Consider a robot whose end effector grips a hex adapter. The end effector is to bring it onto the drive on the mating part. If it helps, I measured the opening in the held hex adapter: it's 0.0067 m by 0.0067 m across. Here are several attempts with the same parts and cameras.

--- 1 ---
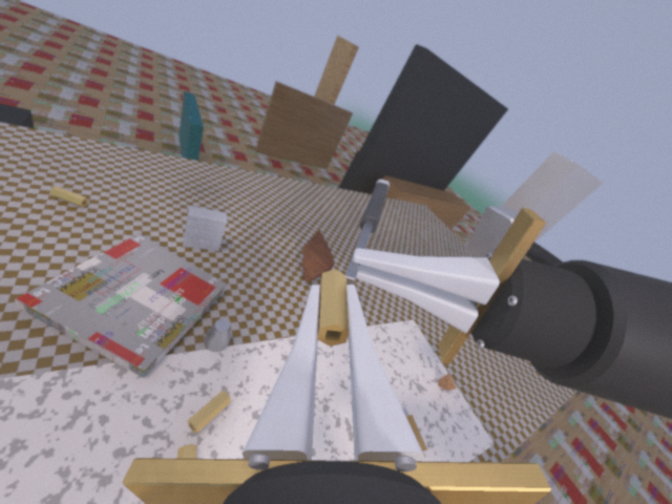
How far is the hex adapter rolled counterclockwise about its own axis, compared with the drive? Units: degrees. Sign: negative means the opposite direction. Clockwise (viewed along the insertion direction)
1
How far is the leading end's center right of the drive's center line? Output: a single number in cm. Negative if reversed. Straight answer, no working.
-0.8
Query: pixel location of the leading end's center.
[333, 279]
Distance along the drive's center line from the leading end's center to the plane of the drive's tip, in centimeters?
0.2 cm

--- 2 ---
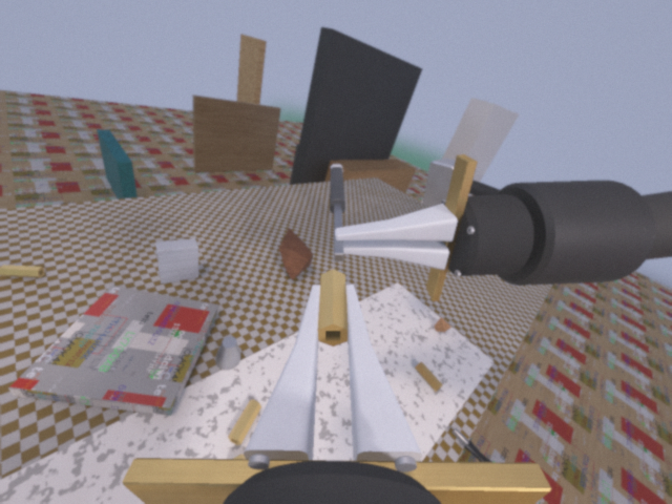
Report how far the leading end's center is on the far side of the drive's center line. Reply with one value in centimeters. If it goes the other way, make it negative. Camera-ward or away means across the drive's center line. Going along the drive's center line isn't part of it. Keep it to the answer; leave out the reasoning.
-0.3
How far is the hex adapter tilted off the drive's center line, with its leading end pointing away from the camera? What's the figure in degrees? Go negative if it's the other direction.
0
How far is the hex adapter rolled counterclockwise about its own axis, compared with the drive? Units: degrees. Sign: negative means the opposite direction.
0
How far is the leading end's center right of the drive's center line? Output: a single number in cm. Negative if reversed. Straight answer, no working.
-0.4
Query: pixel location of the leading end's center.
[333, 279]
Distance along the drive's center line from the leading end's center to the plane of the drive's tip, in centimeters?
2.4 cm

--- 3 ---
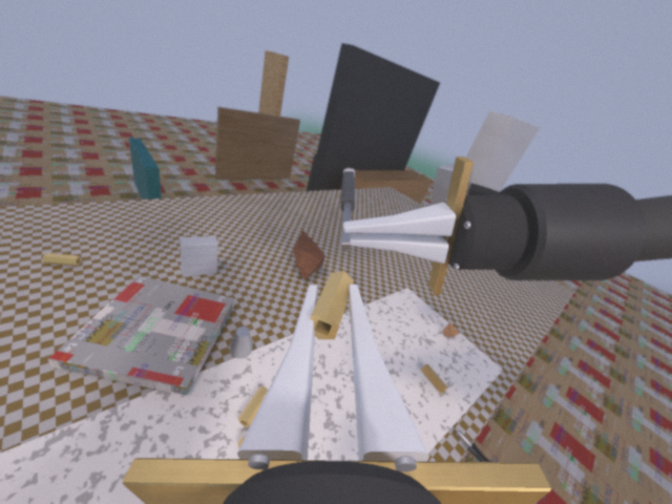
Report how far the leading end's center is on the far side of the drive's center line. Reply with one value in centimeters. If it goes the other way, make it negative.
-0.4
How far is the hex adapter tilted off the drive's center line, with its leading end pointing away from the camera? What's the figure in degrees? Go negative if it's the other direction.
6
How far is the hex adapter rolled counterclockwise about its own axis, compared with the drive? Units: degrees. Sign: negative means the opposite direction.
-15
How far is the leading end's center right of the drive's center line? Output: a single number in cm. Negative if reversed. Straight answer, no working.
-0.2
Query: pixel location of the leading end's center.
[340, 281]
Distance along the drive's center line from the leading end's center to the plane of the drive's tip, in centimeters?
4.4 cm

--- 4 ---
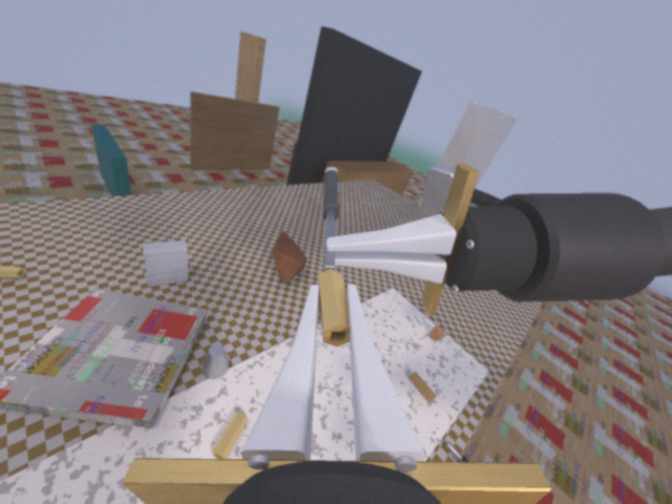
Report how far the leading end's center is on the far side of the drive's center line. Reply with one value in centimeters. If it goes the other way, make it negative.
-0.2
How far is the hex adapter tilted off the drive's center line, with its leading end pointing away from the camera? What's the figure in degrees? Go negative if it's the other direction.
-1
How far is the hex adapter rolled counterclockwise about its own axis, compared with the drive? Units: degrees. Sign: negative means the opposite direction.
-5
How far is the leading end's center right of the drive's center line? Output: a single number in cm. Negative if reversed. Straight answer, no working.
0.0
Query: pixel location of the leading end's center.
[329, 279]
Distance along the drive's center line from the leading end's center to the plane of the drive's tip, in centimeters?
1.1 cm

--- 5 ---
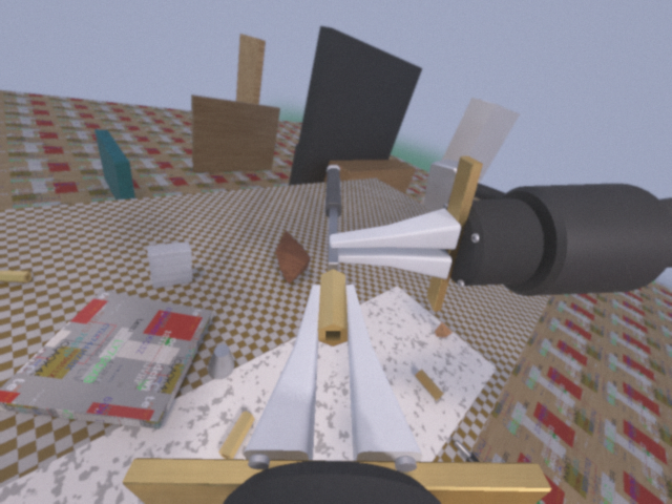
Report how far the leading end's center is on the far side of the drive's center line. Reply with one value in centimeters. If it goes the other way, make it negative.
0.0
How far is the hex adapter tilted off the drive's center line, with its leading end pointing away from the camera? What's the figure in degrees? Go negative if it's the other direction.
0
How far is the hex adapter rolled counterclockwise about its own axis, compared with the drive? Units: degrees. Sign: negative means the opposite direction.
0
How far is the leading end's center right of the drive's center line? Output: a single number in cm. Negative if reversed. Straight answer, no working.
0.0
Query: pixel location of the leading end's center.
[333, 279]
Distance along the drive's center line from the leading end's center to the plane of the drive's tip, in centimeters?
1.1 cm

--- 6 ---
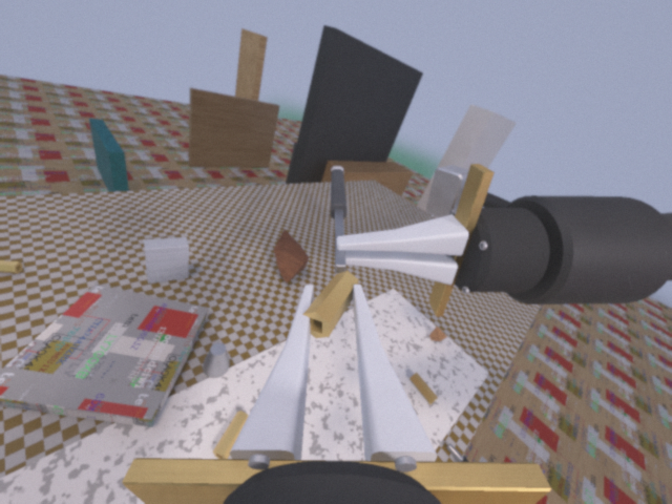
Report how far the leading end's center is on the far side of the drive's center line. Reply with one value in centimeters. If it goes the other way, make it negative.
0.1
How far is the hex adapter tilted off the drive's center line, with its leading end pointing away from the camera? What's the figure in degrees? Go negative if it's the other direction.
9
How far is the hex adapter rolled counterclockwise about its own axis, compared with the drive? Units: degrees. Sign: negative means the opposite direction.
2
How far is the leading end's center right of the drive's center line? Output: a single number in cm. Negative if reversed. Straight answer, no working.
0.3
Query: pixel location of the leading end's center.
[347, 282]
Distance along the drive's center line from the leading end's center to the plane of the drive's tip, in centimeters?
1.1 cm

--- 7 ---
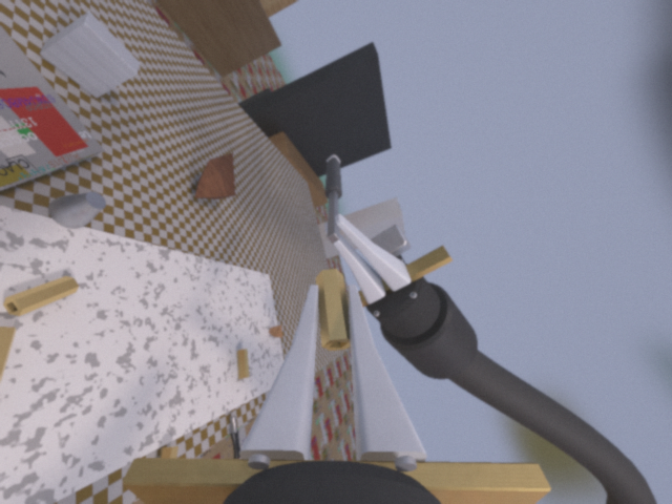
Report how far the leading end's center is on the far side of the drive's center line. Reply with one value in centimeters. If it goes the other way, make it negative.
0.2
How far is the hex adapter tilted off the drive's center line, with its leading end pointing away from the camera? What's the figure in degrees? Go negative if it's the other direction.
-17
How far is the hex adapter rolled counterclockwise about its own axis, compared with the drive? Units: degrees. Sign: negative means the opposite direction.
24
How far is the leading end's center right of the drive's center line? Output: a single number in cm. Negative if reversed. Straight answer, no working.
-0.2
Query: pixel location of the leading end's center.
[329, 276]
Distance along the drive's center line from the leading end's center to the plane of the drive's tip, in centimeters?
3.7 cm

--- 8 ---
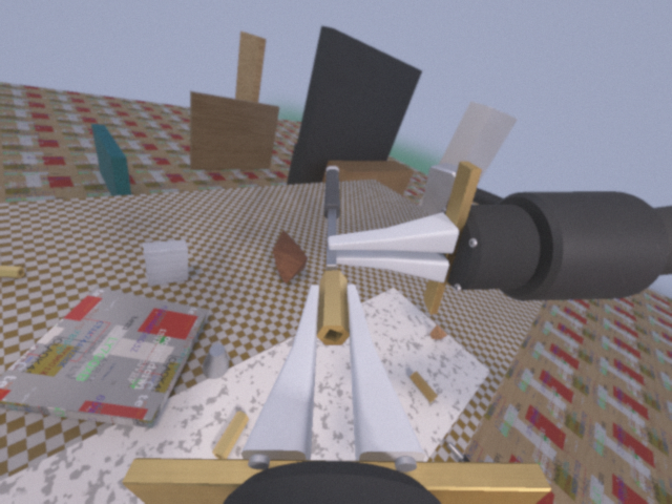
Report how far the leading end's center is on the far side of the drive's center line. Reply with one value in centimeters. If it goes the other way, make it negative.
-0.1
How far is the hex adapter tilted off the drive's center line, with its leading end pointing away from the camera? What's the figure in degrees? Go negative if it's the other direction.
0
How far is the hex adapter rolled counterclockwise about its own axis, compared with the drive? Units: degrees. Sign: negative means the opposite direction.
-26
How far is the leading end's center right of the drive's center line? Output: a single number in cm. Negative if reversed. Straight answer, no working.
0.1
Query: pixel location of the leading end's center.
[333, 279]
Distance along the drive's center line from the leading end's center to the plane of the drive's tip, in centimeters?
1.1 cm
